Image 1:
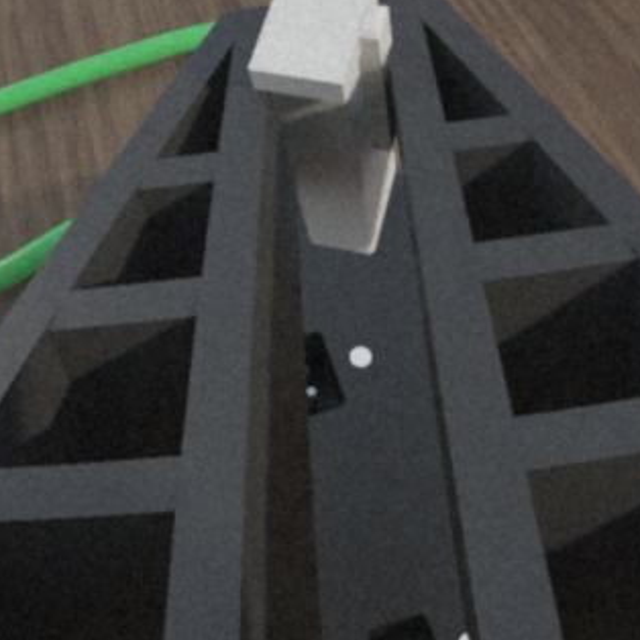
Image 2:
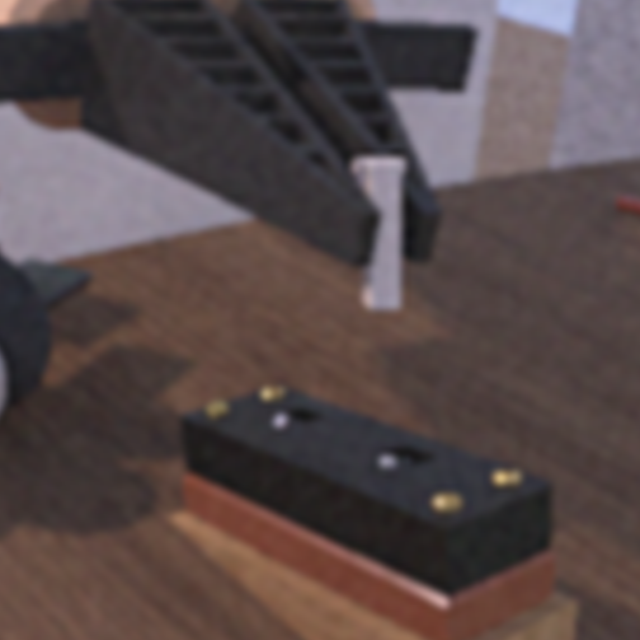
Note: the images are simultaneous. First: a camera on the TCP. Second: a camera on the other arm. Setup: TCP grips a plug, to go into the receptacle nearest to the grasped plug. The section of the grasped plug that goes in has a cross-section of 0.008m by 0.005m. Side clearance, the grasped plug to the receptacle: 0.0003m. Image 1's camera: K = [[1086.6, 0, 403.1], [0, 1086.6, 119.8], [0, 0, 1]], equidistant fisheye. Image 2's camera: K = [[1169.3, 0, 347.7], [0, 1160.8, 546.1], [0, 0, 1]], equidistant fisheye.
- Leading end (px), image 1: [353, 204]
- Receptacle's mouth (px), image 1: [306, 374]
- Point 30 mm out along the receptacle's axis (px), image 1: [279, 223]
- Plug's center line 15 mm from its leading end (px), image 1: [333, 98]
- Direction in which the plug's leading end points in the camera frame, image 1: [0.05, 0.53, 0.85]
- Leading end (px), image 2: [382, 306]
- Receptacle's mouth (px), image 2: [410, 454]
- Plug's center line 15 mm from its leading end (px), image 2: [382, 216]
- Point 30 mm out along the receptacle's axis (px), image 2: [406, 290]
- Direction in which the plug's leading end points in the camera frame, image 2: [0.01, 0.93, 0.37]
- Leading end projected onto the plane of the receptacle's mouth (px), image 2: [387, 464]
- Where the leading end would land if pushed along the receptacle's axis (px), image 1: [362, 351]
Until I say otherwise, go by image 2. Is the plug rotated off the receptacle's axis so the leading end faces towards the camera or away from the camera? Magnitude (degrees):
5° towards
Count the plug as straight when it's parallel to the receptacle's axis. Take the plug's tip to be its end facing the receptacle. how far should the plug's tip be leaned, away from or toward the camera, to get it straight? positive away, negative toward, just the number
+5°
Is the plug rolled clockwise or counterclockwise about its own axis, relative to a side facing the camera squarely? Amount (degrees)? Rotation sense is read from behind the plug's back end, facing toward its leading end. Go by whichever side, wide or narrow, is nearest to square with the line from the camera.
Unclear from this view: probably between 3° counterclockwise and 48° counterclockwise. A closer look or another angle would help.
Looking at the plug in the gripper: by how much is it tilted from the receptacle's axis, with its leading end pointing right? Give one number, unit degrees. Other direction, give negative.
-2
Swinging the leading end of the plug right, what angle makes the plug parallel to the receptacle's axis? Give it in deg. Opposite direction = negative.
2
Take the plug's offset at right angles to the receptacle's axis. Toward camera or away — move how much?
4.5 mm away from the camera.
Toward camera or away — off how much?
4.5 mm toward the camera.
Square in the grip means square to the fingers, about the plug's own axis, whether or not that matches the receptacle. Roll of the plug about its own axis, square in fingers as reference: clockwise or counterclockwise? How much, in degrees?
19° clockwise
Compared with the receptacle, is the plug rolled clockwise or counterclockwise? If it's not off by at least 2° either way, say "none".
Clockwise
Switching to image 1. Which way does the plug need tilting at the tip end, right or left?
Left
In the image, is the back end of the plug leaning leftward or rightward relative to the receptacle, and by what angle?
Leftward, 4°
